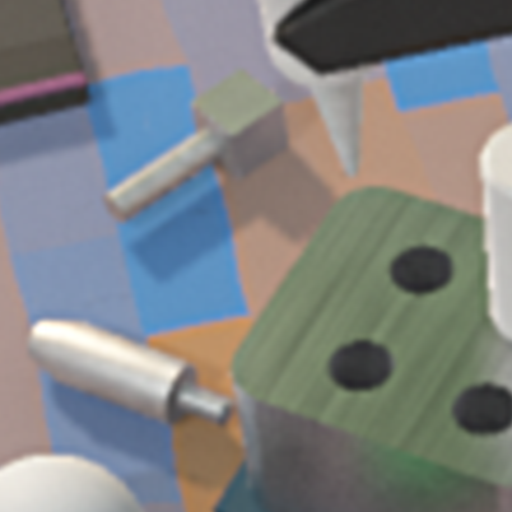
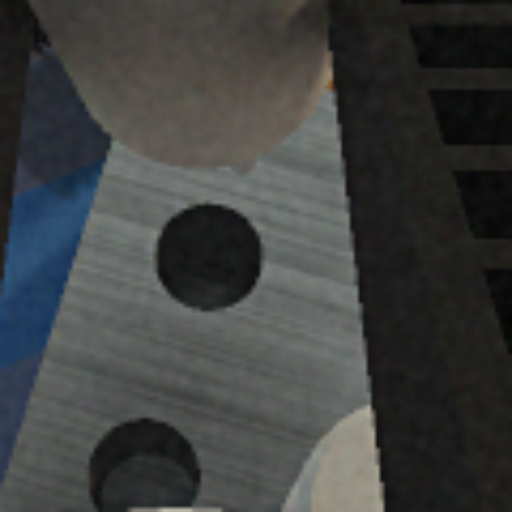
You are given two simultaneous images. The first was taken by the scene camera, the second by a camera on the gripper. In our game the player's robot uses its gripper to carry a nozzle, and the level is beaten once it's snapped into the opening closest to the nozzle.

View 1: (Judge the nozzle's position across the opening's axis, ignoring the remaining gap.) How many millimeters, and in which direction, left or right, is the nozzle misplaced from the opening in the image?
2 mm, right
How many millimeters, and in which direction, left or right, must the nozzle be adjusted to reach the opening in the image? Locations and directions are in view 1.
2 mm, left
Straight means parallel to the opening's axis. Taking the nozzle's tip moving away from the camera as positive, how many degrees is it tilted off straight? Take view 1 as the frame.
6°
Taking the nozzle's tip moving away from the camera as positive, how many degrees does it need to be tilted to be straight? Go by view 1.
-6°
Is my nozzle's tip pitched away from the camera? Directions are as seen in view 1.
Yes.
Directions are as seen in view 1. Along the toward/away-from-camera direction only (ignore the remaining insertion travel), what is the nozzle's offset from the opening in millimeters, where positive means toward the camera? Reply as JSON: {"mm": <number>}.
{"mm": -2}
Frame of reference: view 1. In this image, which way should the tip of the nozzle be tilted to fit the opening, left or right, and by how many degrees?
Left, 2 degrees
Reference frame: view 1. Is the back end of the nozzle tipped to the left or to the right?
left
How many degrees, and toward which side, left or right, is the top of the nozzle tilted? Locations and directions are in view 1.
2 degrees, left
